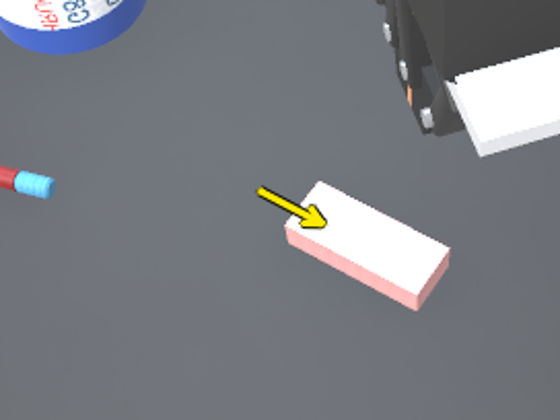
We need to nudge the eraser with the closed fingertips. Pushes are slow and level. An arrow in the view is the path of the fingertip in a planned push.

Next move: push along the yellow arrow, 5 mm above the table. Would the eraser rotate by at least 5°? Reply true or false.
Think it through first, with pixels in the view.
The push goes from [260, 191] to [321, 223].
In the view, it goes mostly right.
The center of mass is at [367, 245].
The push's line passes through the center of mass.
Pushing right, through the center of mass, slides it with almost no turn.
Answer: false
